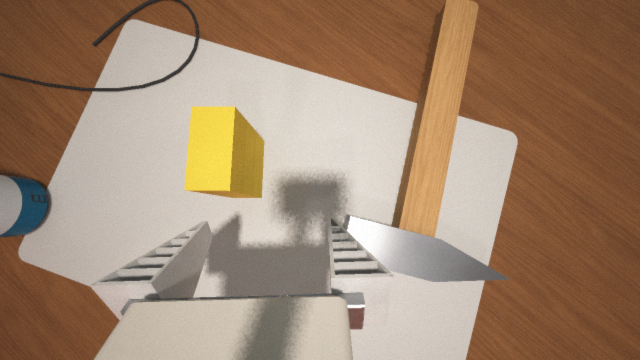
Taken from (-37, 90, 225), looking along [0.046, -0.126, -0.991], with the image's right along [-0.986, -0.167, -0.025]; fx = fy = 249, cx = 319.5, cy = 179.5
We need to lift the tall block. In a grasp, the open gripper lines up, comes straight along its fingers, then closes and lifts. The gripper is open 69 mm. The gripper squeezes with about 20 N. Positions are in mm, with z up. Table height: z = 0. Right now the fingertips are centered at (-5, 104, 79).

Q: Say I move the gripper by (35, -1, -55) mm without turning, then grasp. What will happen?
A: The fingers miss it, and close on air.
